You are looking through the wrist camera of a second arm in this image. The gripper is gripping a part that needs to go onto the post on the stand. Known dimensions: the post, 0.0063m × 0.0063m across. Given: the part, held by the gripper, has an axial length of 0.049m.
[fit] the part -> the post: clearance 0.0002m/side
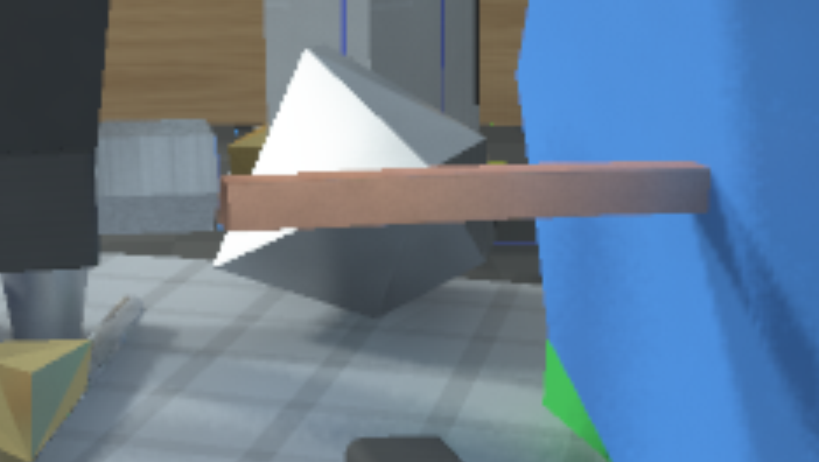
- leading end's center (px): (210, 174)
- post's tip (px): (223, 204)
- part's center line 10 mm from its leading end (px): (132, 176)
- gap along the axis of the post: 1.5 mm
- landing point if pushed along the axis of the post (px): (222, 173)
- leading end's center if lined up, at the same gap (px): (211, 204)
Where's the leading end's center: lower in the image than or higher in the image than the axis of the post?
higher
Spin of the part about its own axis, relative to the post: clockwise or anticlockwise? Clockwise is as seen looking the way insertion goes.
anticlockwise
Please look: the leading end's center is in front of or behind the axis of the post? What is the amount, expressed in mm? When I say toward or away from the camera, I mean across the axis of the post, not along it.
Hard to tell from this view: probably between 8.0 mm in front and 2.0 mm behind. I'd look again from closer, or from another side.
